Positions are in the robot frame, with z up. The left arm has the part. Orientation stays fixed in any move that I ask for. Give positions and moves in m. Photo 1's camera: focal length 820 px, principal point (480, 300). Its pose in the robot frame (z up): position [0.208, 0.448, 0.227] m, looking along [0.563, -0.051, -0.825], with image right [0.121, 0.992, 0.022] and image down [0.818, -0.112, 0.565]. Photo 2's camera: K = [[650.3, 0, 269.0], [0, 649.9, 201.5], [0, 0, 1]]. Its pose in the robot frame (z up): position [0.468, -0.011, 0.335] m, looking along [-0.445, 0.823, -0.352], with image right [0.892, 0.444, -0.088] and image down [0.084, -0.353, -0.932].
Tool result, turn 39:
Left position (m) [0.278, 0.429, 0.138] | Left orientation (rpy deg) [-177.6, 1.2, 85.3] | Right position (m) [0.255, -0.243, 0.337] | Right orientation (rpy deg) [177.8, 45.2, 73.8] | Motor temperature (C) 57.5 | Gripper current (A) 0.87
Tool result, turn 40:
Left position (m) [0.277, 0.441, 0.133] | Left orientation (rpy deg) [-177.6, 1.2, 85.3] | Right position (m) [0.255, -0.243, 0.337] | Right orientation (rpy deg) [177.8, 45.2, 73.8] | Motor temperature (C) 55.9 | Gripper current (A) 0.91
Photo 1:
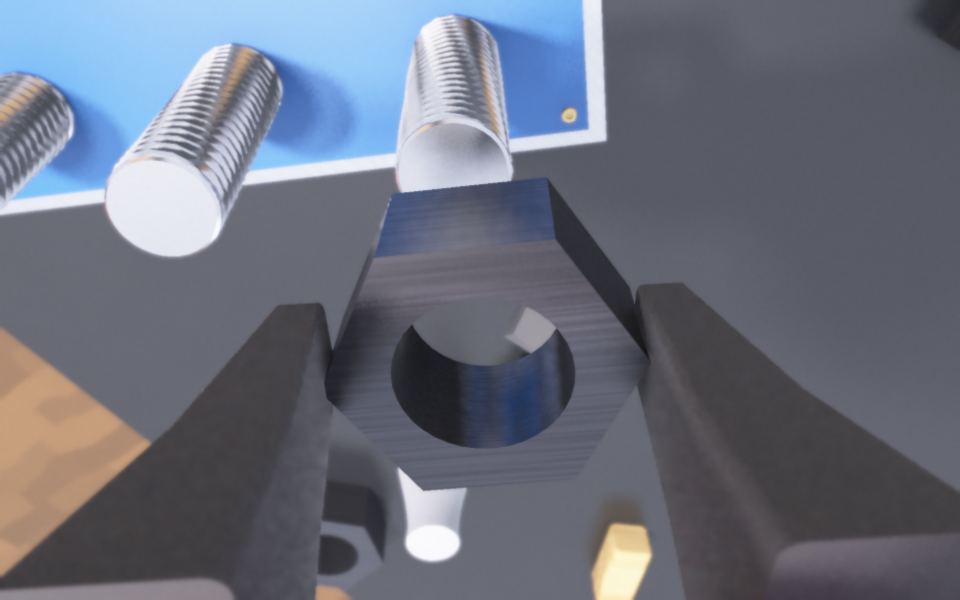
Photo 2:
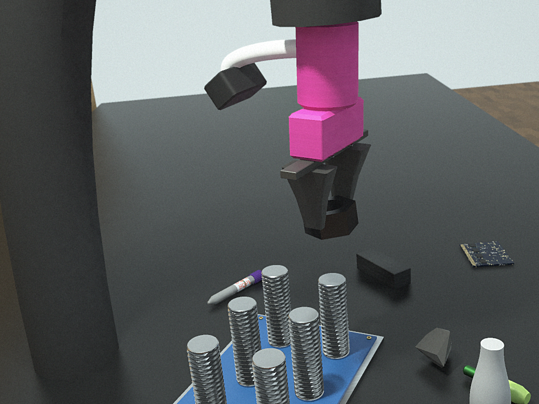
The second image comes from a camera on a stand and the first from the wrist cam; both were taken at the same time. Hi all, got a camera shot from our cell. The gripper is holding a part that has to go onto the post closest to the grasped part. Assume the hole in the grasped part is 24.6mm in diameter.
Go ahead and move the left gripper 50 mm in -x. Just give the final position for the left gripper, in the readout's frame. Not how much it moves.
[0.227, 0.441, 0.133]
